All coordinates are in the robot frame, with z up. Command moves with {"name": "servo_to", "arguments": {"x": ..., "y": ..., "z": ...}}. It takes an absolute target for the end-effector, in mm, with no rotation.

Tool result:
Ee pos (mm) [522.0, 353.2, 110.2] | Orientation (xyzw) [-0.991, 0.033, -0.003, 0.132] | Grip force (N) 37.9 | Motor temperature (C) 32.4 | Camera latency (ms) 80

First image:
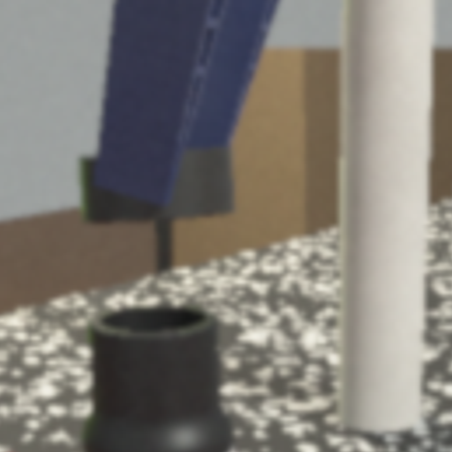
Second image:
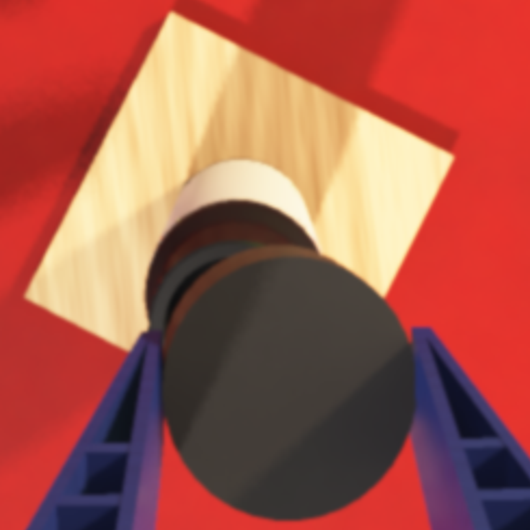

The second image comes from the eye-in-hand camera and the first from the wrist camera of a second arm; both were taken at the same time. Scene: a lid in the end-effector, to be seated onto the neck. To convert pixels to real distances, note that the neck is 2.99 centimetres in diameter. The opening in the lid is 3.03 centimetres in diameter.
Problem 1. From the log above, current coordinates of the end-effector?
[522.0, 353.2, 110.2]
